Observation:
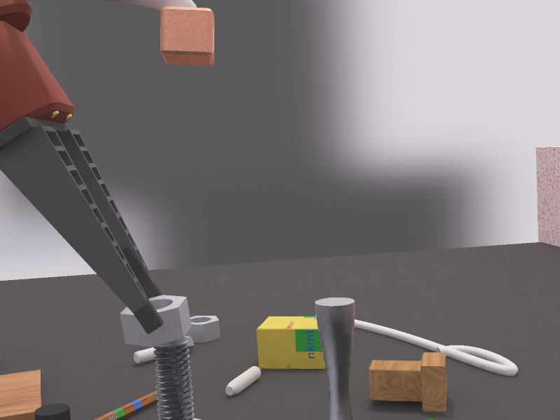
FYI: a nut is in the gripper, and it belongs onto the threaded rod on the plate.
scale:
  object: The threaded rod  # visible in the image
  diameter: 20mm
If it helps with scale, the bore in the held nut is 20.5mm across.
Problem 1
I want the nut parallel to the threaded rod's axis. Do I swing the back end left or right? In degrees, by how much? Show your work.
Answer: Leading end at (159, 335)
10 mm back along its center line: (156, 317)
If it were straight, that would be at (157, 316)
The difference has a component of 1.8 px left
At about 1.88 px/mm, that's 1.8 / 1.88 = 1.0 mm
Its back end leans asin(1.0 / 10) = 6° that way, so its leading end points right
=> right, 6°
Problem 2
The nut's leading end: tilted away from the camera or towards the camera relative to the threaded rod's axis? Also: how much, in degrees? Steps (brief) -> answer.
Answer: If it were straight, the nut would be seen about 76° from end-on
It's seen about 73° from end-on
Its back end leans 76 - 73 = 3° towards the camera, so its leading end points away from the camera
=> away, 3°
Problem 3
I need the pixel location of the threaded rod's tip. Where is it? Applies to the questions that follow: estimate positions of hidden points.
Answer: (170, 340)
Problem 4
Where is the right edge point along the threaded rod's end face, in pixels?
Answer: (187, 339)
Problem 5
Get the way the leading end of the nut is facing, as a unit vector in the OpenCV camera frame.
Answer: [0.14, 0.98, 0.17]
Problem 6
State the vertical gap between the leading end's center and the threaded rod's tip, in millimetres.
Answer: 3.6 mm
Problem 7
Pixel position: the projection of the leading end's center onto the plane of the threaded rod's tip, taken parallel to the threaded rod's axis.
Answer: (159, 341)
